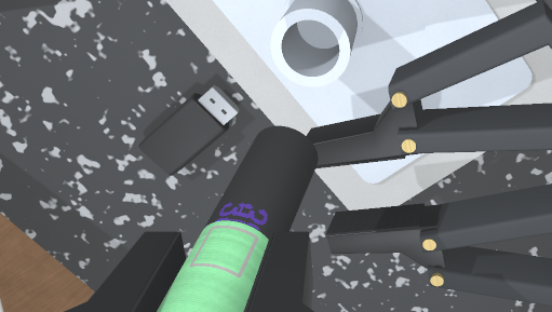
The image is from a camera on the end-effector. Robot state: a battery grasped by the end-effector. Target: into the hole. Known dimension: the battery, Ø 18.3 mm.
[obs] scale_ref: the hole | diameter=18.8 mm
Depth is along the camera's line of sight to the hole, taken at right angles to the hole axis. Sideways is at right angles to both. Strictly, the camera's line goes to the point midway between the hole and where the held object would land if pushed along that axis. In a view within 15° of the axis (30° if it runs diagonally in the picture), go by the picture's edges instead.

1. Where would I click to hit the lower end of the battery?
(286, 152)

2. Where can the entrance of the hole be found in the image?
(310, 49)

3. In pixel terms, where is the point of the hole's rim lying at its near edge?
(321, 22)

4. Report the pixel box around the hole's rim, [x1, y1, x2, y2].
[281, 19, 339, 76]

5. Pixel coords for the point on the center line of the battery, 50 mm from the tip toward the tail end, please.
(218, 290)

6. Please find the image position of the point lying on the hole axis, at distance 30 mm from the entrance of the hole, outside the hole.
(296, 78)

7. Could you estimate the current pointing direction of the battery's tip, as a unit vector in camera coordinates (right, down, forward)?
[0.15, -0.64, 0.75]

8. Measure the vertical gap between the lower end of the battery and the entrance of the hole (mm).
42.1 mm

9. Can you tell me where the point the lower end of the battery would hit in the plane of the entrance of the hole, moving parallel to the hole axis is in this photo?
(307, 99)

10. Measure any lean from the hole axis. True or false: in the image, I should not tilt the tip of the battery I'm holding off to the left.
False

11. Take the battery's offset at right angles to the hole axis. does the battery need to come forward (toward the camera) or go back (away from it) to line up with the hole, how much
forward, 16.4 mm

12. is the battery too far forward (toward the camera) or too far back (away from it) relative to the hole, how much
too far back, 16.4 mm

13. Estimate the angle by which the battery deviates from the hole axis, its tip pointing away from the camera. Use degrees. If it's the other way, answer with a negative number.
-15
